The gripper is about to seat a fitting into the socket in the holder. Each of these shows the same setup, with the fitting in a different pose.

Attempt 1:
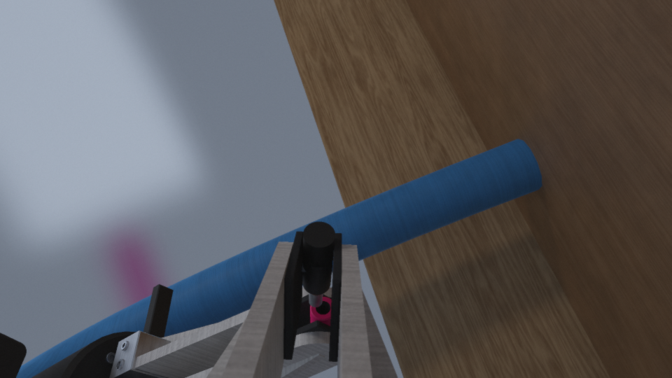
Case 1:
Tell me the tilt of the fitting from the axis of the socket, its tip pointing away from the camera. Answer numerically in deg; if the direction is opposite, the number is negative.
0

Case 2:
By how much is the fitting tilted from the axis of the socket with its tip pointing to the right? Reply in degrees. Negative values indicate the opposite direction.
-2
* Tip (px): (315, 301)
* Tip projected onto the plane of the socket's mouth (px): (315, 308)

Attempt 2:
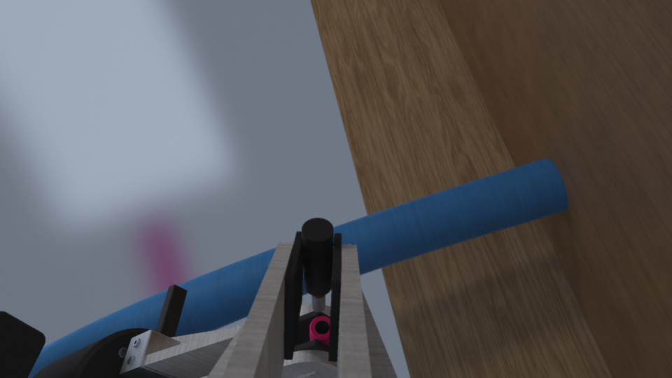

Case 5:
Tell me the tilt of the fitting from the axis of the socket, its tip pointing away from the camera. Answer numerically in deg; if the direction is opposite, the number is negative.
-6

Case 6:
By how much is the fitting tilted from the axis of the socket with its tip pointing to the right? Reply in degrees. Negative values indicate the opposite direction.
0
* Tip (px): (318, 306)
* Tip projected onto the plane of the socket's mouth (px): (318, 325)

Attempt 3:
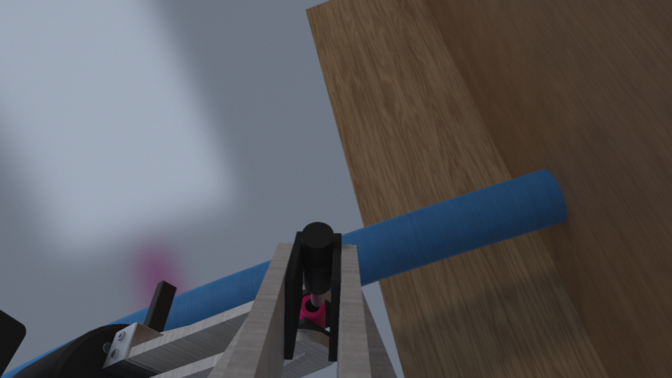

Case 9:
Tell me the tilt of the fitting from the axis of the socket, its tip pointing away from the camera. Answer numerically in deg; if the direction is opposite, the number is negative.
3

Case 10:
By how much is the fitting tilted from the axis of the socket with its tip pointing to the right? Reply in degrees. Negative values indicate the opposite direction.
0
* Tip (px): (318, 300)
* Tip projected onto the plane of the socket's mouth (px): (318, 304)

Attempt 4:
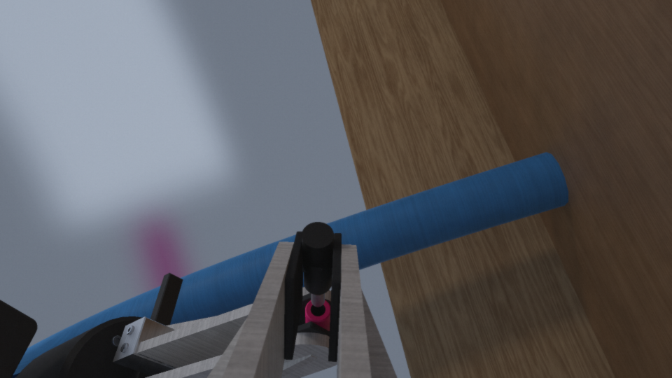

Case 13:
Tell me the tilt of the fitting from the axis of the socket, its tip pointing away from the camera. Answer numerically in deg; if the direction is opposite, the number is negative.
0

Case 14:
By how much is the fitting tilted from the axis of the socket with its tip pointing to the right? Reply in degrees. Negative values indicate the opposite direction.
0
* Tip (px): (318, 300)
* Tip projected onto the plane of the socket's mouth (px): (318, 309)

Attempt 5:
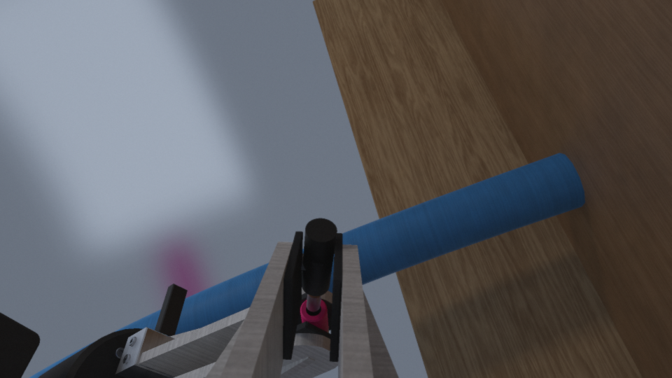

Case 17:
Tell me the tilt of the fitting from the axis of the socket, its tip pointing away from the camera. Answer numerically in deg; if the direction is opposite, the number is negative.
-3

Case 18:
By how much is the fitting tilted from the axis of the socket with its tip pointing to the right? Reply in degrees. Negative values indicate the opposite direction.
-7
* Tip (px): (313, 306)
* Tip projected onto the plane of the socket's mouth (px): (313, 308)

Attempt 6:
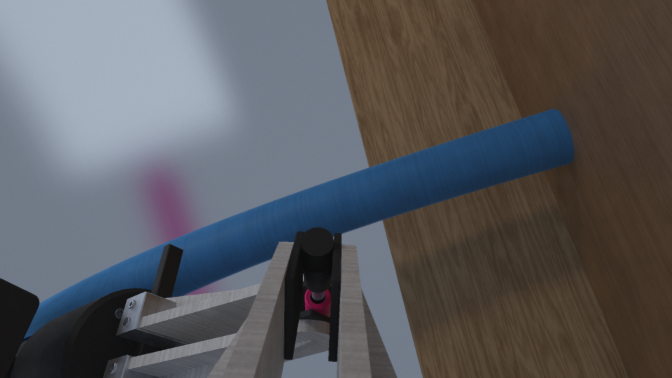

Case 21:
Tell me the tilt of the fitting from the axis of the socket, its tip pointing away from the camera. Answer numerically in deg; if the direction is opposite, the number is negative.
1

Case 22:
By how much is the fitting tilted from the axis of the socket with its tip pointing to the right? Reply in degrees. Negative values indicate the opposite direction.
0
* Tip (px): (318, 294)
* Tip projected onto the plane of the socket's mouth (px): (318, 296)

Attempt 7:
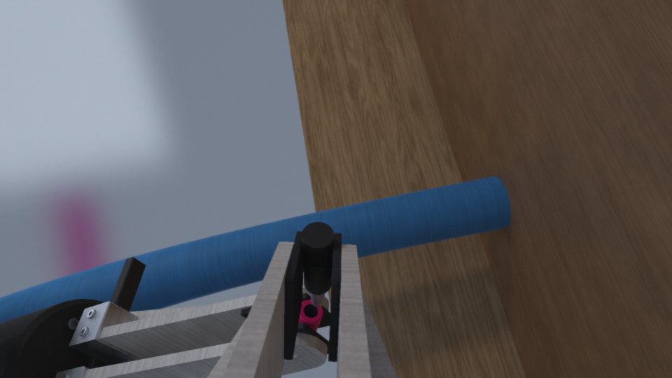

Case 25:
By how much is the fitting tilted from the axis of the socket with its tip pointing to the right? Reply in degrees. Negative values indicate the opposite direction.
10
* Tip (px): (318, 300)
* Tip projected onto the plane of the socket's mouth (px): (313, 312)

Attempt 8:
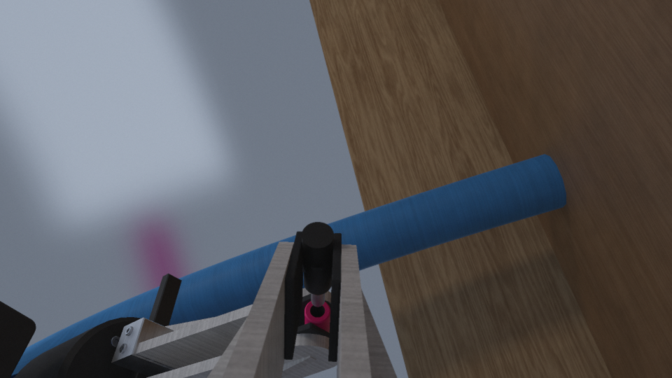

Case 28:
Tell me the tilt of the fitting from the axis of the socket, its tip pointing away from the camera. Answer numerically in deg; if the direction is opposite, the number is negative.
0

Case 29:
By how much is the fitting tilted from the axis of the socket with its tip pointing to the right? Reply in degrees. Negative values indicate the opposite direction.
0
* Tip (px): (318, 300)
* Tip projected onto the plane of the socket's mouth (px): (317, 310)
